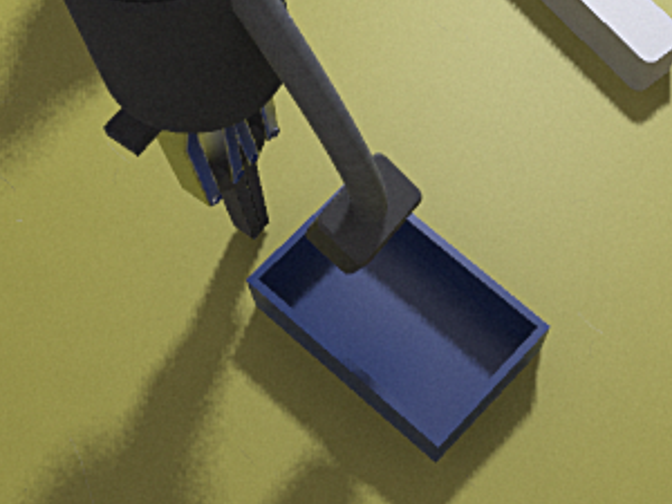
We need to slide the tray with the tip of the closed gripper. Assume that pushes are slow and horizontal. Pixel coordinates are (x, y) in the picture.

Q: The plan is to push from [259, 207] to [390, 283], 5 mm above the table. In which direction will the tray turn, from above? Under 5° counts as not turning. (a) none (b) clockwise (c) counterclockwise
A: b
